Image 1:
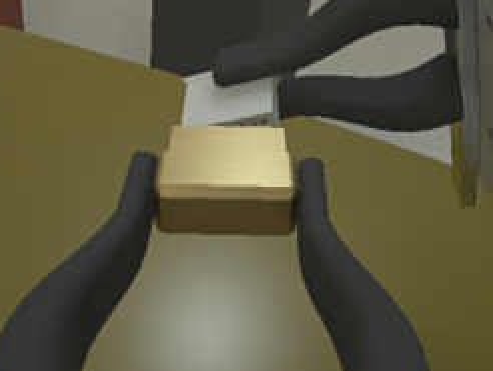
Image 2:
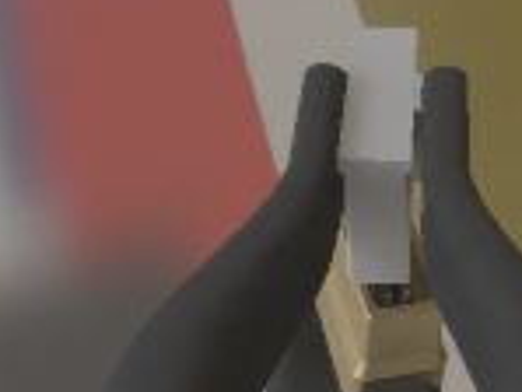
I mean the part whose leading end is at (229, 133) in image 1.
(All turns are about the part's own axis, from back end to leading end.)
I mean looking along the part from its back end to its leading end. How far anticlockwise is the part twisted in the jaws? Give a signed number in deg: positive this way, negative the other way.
0
